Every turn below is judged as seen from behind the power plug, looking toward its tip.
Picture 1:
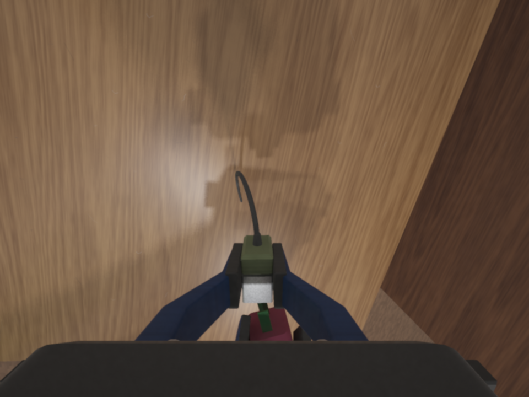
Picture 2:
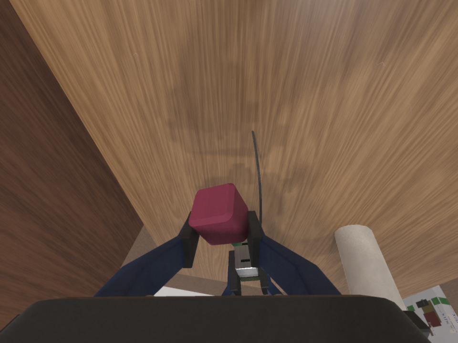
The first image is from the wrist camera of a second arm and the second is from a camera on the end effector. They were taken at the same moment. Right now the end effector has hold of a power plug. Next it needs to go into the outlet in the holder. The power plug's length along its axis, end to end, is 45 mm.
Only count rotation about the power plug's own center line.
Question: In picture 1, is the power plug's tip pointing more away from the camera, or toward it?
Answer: Toward

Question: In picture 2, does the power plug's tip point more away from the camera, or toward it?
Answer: Away

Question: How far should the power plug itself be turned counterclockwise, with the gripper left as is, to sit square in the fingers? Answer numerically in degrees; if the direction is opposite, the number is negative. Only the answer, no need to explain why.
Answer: 5.6

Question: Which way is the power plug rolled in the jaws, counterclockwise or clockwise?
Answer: Clockwise
